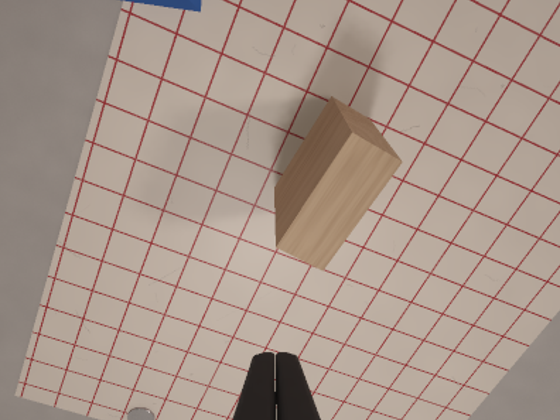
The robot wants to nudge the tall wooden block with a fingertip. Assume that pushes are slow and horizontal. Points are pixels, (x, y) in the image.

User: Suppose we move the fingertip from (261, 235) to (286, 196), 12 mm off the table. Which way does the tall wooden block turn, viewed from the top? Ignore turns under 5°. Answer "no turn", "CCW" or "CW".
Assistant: no turn
